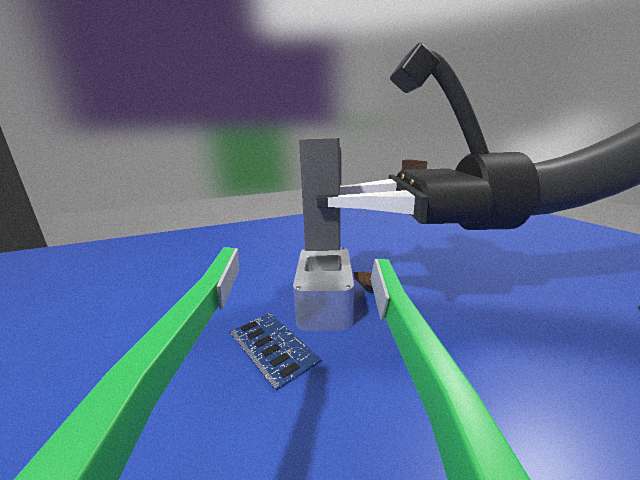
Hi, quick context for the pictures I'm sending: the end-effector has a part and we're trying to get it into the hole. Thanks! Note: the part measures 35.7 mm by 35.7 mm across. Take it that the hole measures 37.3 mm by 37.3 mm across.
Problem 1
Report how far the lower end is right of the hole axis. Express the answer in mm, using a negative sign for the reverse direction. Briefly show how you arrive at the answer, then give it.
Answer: Lower end at (323, 244), hole at (323, 262)
Gap along the axis ≈ 21.8 mm
Pushed straight in, it lands at (323, 262)
Its miss has a component of 0.3 px right
Scale that way ≈ 0.93 px/mm
Offset = 0.3 / 0.93 = 0.3 mm
Answer: 0.3
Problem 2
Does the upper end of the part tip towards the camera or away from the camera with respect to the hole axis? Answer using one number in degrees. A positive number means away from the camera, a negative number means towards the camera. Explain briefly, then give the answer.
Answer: If it were straight, the part would be seen about 68° from end-on
It's seen about 68° from end-on
Its upper end leans 68 - 68 = 0°
Answer: 0
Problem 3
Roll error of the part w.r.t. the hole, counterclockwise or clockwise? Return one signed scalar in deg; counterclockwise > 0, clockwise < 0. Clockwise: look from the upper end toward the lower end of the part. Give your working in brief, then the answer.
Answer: Across its lower end, its midline runs from (306, 244) to (340, 243)
Matched to the hole, that would run from (306, 244) to (340, 243)
So it's rolled about 0°
Answer: 0
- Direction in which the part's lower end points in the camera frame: [0.03, 0.94, 0.35]
